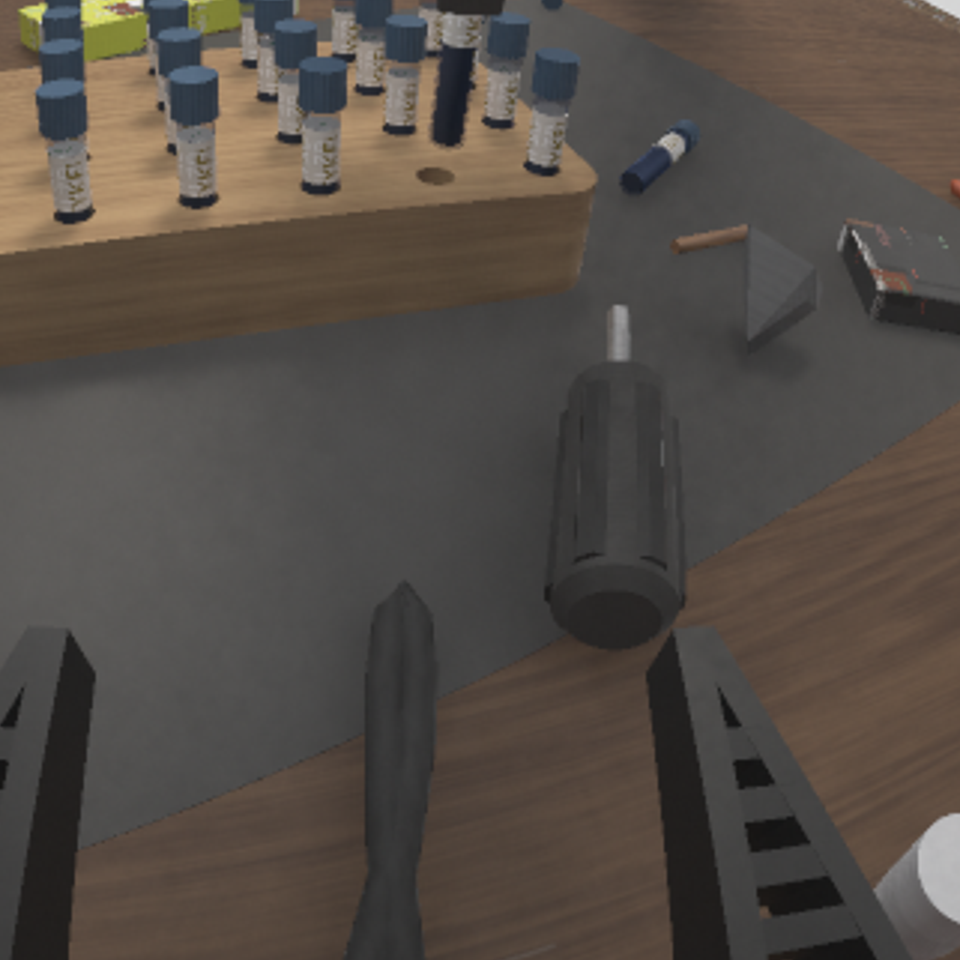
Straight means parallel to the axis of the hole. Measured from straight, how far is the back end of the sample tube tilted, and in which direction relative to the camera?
5°, toward the camera
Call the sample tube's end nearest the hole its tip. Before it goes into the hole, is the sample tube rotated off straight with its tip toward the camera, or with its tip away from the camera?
It's rotated with its tip away from the camera.
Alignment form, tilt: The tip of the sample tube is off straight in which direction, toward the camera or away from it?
The tip is off straight by 5° away from the camera.
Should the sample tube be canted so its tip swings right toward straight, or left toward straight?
Right
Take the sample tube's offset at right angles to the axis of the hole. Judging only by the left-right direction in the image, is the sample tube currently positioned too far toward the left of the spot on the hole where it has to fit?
No
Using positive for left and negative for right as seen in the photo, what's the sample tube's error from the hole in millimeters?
-1.8 mm
